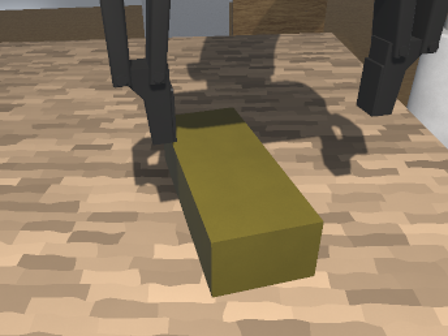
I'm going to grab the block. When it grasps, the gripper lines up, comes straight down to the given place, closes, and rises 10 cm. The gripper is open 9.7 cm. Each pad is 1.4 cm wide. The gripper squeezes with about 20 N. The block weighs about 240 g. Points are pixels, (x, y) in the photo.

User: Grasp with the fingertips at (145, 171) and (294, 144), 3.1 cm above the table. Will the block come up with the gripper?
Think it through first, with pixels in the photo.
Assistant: Way in: clear.
The fingers overlap it by 0.5 cm from their tips.
Width at the pads: 5.4 cm
Once gripped, the pads press on it head-on.
Weight: about 240 g
Center of mass: (224, 182), 0.9 cm horizontally from the middle of where it's gripped
The pads can hold that.
Answer: Yes
